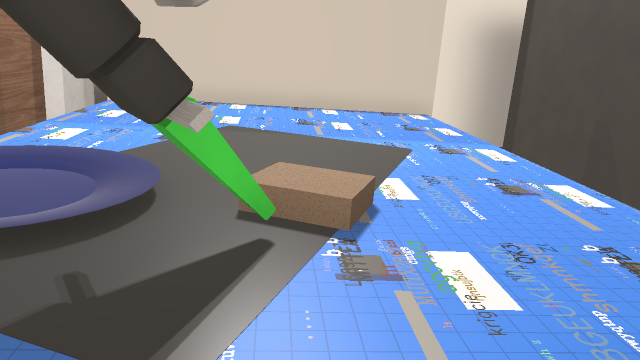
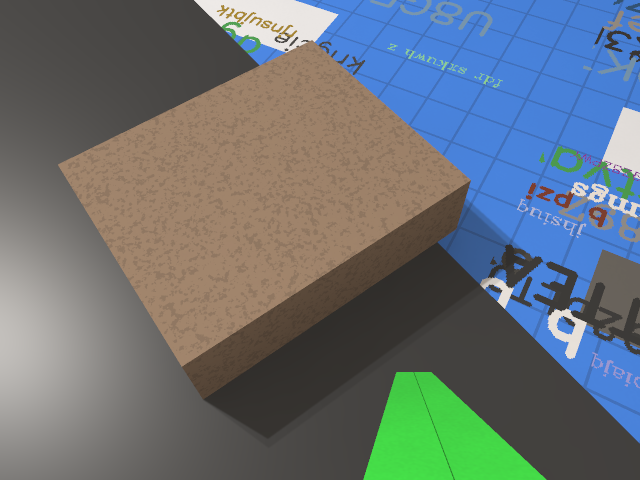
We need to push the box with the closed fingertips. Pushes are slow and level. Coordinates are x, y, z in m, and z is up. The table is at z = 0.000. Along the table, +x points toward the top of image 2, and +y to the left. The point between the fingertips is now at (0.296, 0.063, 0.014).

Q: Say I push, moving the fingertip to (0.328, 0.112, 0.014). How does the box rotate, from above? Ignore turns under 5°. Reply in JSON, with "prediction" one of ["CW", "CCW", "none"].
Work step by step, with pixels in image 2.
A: The push goes from (412, 390) to (217, 275).
In image 2, it goes mostly left.
The center of mass is at (264, 198). Projected to the push's height, it's at (263, 192).
The push's line passes below the center of mass.
Pushing left, below the center of mass, turns it clockwise.
Answer: {"prediction": "CW"}

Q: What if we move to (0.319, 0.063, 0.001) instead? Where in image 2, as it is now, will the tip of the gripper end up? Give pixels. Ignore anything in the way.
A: (400, 322)
